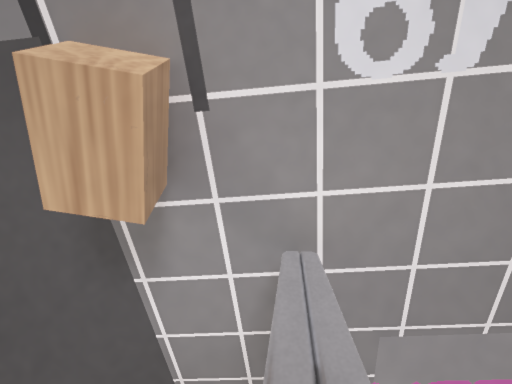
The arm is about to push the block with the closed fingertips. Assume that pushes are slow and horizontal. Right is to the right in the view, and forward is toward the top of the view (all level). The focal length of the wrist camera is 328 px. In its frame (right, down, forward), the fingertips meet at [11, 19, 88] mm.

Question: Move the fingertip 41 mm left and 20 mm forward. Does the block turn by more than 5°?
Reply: Yes

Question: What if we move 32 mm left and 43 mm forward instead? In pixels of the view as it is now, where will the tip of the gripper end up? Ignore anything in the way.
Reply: [155, 98]
